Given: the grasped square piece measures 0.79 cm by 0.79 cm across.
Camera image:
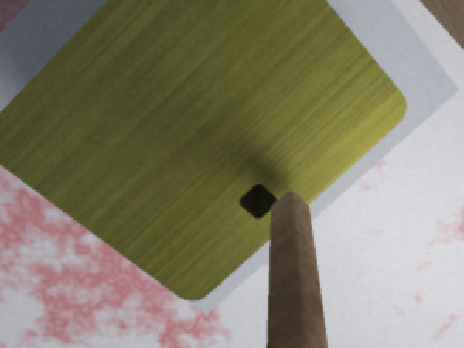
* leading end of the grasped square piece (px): (290, 208)
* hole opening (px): (258, 201)
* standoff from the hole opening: 7.6 mm
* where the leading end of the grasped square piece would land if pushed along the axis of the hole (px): (287, 196)
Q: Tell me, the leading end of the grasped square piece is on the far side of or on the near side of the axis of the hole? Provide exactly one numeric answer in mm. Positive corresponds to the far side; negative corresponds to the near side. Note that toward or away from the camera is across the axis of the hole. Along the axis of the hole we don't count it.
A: -0.2
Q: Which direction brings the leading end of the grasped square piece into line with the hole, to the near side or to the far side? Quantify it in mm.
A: far side, 0.2 mm
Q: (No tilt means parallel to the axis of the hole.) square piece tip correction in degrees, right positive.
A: -4.8
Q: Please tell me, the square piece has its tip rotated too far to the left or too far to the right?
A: Too far to the right.
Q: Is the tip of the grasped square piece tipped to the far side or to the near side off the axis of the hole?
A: near side
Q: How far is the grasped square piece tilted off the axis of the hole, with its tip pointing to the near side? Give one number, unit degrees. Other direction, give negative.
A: 4.4
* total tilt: 6.5°
